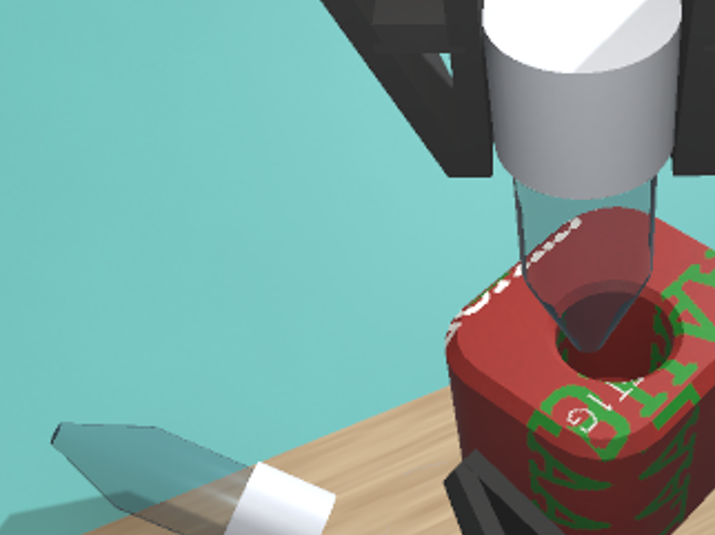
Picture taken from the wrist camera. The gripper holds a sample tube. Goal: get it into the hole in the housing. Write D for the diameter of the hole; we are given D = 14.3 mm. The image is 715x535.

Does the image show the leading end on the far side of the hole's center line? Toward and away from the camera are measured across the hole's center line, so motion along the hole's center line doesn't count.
no
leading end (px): (588, 341)
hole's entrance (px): (614, 330)
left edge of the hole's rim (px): (554, 329)
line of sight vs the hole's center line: 41 degrees
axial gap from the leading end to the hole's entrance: 8 mm
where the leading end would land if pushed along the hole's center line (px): (588, 384)
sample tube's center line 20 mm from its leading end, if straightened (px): (589, 201)
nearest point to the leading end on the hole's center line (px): (616, 285)
